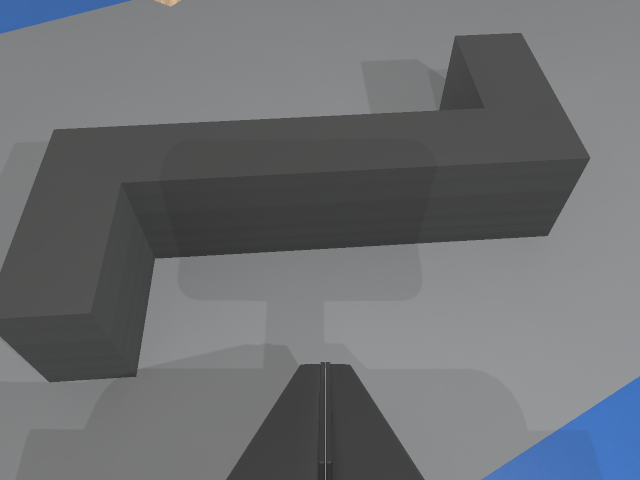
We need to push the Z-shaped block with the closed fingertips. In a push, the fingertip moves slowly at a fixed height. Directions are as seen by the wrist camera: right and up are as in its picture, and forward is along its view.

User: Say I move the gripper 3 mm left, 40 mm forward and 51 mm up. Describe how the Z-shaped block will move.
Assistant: It slides along with almost no turn.

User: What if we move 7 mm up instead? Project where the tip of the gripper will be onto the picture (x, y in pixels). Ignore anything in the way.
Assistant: [324, 339]

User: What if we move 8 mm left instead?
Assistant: [288, 372]

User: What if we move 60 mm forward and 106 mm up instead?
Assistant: [323, 16]

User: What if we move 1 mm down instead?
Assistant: [325, 375]

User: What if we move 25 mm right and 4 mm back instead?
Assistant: [439, 377]
